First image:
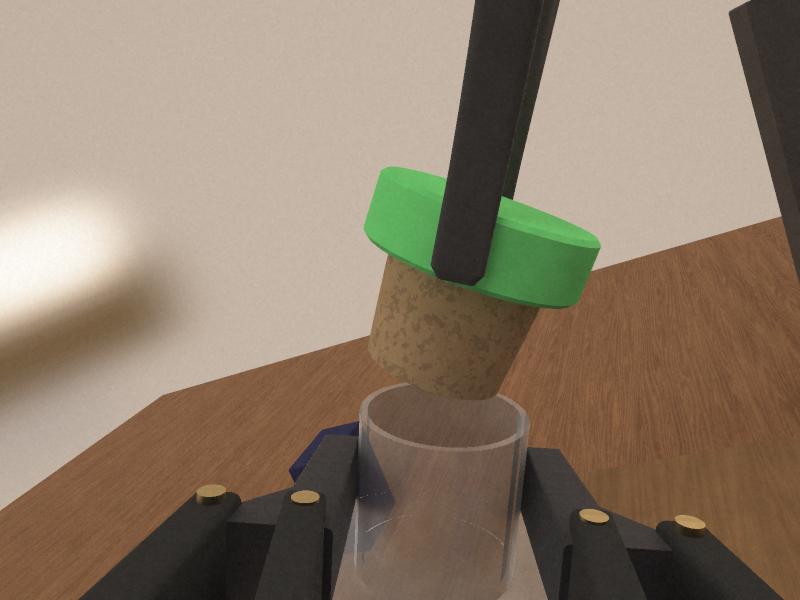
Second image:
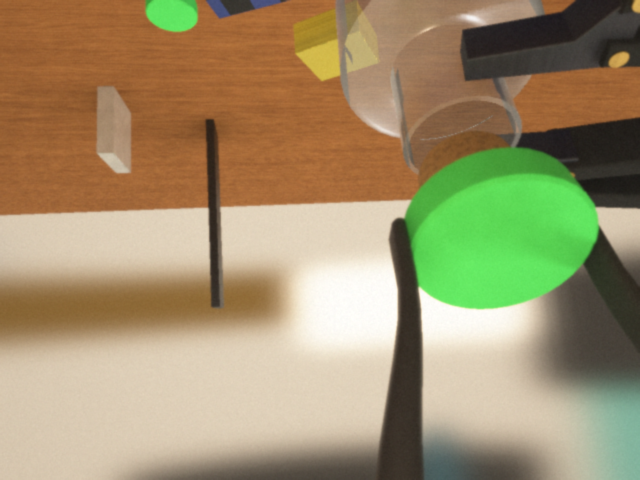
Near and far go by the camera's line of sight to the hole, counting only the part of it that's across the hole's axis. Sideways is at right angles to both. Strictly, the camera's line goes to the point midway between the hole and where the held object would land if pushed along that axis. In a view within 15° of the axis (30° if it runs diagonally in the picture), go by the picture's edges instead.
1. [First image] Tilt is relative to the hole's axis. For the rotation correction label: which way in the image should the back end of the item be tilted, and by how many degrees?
Left, 15°
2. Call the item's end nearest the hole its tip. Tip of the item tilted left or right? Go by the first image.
Left
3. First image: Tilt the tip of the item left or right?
Right
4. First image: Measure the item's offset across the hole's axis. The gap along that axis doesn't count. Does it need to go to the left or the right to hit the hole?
right
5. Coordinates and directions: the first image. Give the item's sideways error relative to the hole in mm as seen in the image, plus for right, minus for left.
-2.9 mm
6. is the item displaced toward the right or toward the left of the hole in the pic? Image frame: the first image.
toward the left
